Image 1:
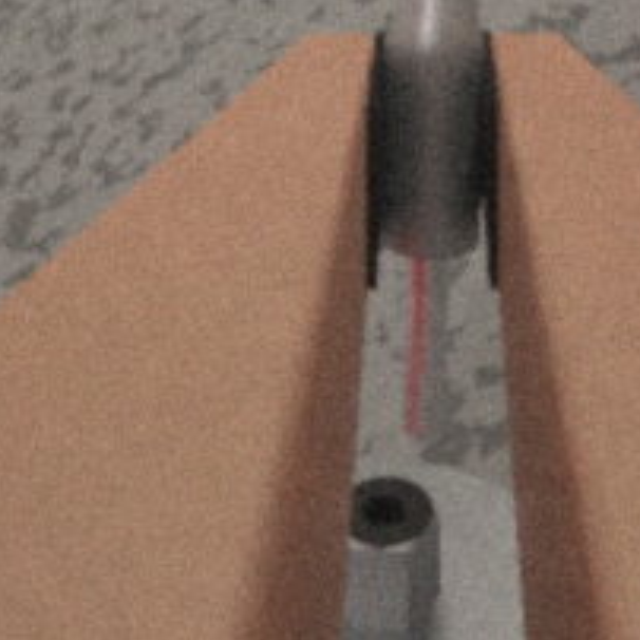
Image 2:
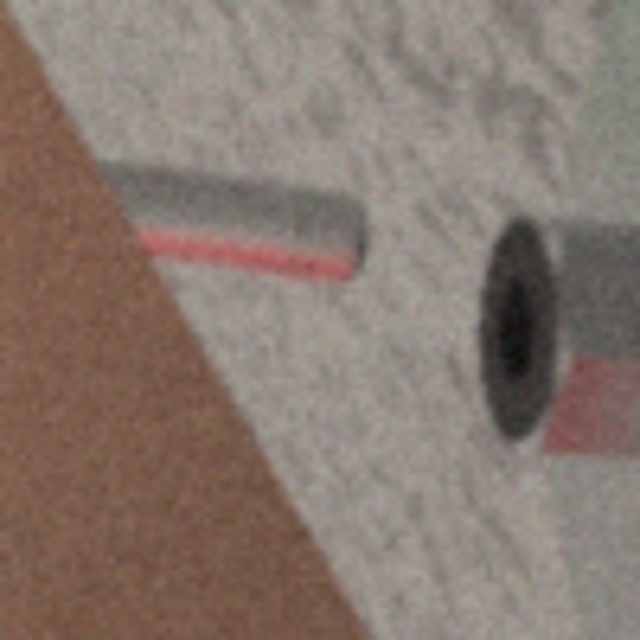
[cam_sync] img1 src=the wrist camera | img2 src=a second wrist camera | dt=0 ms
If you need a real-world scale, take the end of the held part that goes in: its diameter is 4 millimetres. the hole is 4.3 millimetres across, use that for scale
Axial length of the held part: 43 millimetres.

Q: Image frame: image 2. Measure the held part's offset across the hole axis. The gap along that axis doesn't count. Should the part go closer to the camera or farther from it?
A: Farther

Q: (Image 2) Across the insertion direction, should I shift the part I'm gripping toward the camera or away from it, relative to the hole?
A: I should shift it away from the camera.

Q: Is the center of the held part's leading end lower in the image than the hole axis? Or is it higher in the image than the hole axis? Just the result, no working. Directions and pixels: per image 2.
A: higher

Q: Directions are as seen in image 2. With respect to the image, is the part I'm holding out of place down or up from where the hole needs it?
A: up

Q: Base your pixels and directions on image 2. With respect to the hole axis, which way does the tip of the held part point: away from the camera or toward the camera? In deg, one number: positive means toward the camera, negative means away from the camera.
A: 1.5

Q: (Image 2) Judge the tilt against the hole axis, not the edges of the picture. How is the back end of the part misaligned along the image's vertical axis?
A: Tilted up

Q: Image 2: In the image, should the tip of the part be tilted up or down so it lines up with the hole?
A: up

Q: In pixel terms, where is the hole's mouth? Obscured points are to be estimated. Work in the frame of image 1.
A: (384, 510)

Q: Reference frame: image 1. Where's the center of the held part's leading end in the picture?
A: (422, 431)

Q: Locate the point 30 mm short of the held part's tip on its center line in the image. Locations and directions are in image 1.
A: (433, 109)

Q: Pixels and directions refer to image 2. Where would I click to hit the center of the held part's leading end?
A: (358, 243)

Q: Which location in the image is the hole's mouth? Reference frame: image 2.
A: (517, 329)

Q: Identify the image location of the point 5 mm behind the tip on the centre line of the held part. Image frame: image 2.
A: (238, 226)

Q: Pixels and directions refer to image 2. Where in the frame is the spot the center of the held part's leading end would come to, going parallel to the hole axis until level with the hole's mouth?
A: (536, 257)

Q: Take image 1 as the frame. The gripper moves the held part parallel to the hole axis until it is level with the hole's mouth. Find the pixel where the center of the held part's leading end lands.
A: (422, 509)

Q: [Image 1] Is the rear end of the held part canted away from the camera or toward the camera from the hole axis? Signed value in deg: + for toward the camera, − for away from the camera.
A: -3.3

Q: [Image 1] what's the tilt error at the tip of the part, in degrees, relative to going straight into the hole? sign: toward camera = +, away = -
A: +3.3°
